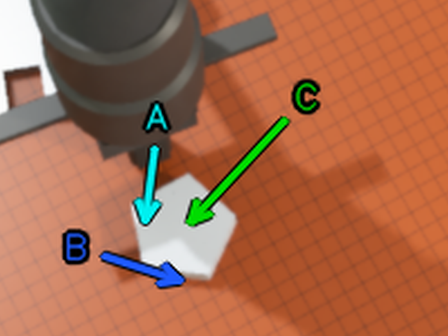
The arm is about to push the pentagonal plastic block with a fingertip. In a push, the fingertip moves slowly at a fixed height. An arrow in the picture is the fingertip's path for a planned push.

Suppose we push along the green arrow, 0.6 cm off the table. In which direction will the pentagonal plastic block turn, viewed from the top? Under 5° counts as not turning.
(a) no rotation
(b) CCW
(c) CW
a
